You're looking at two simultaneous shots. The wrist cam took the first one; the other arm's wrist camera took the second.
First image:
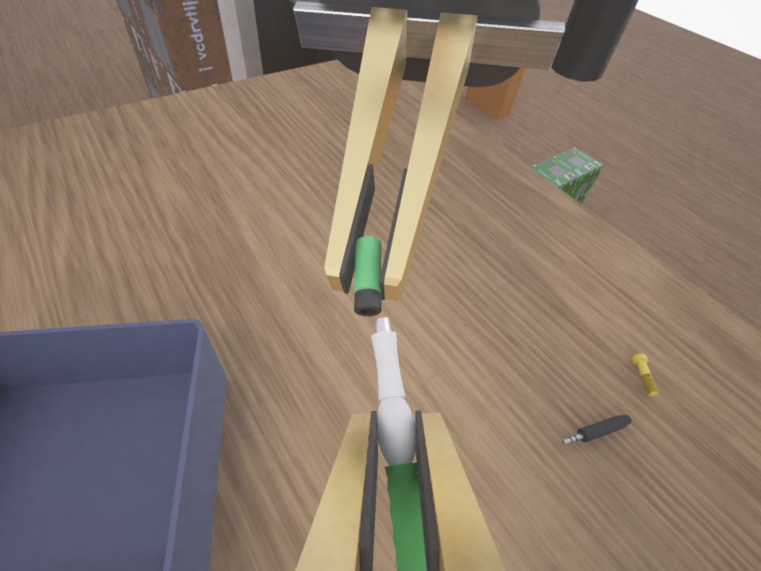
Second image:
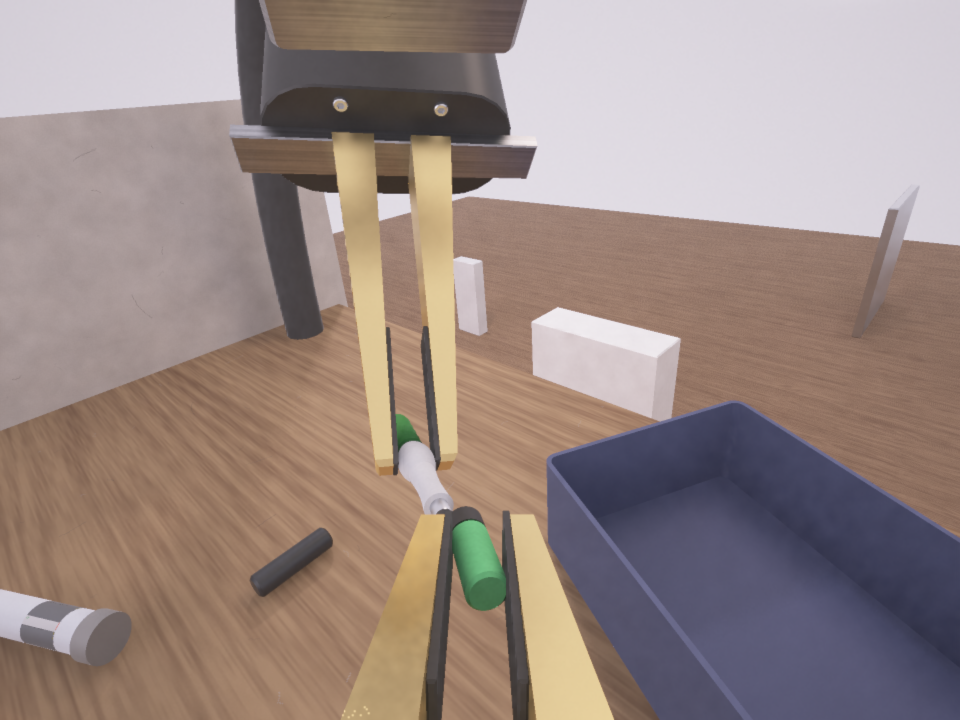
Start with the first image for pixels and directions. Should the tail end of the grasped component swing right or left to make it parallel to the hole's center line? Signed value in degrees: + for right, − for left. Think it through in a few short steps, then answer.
Tip at [381, 320]
50 mm back along its center line: [407, 517]
If it were straight, that would be at [383, 519]
The difference has a component of 24.3 px right
At about 4.23 px/mm, that's 24.3 / 4.23 = 5.7 mm
Its tail end leans asin(5.7 / 50) = 7° that way, so its tip points left
Final answer: -7

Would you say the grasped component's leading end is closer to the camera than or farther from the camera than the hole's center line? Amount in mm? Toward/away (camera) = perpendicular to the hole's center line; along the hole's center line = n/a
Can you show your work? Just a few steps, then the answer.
The first image: tip at [381, 320], hole at [367, 312]
The second image: tip at [443, 516], hole at [463, 521]
Let g be the gap along the axis, d the offset away from the first image's camera, and s the offset to the right in the first image
s ≈ 4.0 mm
In the first image it looks 2.3 mm out along the axis: 0.93 g + 0.37 d - 0.01 s = 2.3
In the second image it looks 2.5 mm out along the axis: 0.54 g - 0.82 d + 0.19 s = 2.5
Solving: g = 2.7 mm, d = -0.4 mm
Final answer: Closer, 0.4 mm
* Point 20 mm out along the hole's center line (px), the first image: [367, 380]
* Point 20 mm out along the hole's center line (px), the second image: [450, 480]
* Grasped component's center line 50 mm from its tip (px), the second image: [403, 436]
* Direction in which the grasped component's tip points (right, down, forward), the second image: [0.31, 0.22, -0.92]
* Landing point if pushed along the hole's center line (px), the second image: [445, 523]
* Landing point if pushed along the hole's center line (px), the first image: [381, 311]

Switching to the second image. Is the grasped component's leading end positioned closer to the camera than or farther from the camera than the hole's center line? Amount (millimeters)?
Closer, 1.2 mm

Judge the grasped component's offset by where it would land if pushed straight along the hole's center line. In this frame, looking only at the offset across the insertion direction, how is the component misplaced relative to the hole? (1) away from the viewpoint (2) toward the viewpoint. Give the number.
2

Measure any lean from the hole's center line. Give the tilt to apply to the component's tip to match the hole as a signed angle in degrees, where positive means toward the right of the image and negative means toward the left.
-6°

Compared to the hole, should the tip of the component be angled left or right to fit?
Left.
